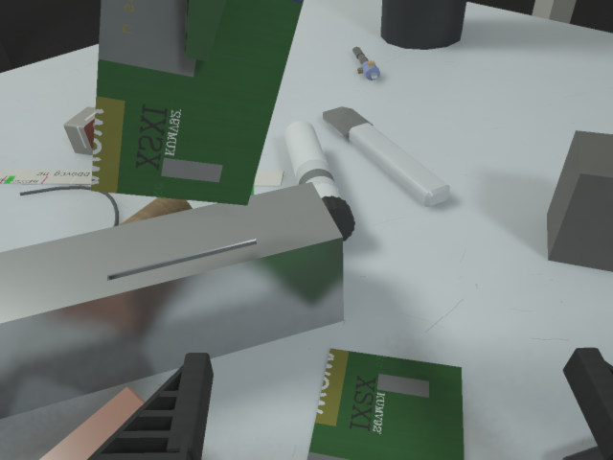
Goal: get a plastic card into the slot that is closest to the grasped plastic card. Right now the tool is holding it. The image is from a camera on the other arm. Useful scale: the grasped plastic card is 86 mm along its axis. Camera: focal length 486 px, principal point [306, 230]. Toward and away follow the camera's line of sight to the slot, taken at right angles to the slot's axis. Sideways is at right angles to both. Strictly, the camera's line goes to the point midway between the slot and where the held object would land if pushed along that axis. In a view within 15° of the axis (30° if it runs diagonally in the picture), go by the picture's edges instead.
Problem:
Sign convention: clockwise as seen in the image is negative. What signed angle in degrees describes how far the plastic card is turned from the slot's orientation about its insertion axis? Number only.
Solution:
-2.1

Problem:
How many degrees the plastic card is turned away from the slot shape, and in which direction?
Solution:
2.1° clockwise

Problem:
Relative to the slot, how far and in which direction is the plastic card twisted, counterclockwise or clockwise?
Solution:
It's twisted 2.1° clockwise.

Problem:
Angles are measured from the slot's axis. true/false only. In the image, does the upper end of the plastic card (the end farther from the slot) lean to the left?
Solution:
false

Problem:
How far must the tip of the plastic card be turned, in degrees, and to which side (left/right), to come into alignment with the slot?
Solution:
20.7 degrees, right

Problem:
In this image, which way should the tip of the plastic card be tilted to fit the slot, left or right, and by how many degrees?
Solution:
Right, 20.7 degrees

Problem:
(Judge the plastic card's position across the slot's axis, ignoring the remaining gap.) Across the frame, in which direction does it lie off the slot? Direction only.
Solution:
right

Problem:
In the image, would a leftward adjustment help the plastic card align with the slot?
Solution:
Yes

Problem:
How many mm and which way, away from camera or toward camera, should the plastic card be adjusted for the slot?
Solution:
7.1 mm toward the camera.

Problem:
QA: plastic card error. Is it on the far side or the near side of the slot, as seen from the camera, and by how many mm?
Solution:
Far side, 7.1 mm

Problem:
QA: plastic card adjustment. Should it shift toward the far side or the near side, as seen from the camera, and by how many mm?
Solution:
Near side, 7.1 mm

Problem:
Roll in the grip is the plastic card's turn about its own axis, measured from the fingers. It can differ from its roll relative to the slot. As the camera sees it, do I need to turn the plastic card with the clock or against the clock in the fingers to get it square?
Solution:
against

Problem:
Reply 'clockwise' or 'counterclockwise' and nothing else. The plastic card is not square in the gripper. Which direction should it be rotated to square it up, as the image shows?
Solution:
counterclockwise
